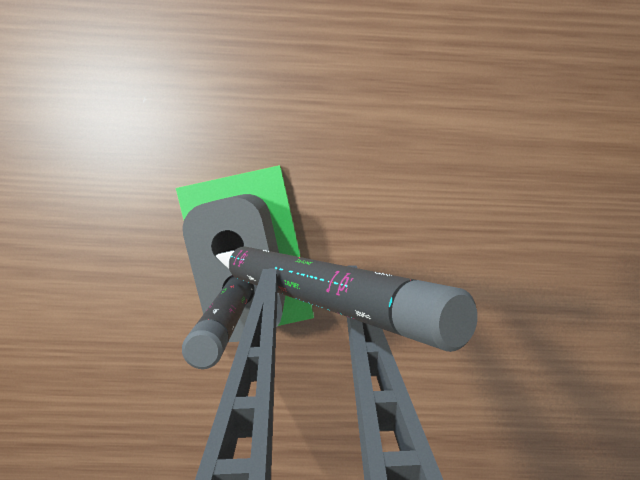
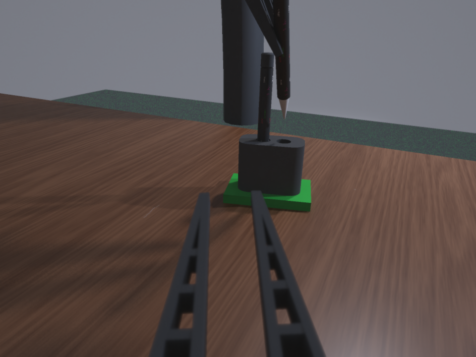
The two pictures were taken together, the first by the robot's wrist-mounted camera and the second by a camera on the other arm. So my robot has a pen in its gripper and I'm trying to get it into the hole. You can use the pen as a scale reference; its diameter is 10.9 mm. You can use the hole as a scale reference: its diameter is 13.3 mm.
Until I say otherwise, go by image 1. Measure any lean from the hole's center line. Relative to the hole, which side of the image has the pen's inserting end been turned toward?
Left

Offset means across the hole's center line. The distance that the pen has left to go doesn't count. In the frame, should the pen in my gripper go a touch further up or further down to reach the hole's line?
up

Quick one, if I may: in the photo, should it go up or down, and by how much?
Up, 0.9 mm

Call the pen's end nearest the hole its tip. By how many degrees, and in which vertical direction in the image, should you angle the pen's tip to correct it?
2° up

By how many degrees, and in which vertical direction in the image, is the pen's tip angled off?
2° down

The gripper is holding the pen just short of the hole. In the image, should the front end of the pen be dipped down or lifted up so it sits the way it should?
up
